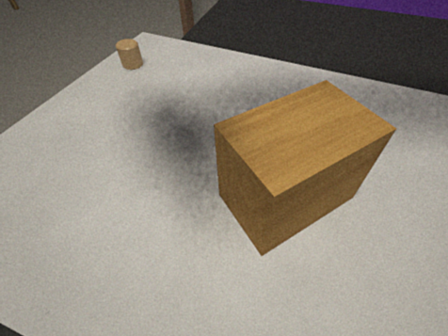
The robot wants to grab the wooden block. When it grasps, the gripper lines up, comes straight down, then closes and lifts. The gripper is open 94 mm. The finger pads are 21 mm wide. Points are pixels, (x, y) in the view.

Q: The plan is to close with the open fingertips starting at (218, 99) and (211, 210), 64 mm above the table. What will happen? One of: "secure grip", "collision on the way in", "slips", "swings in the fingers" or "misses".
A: slips
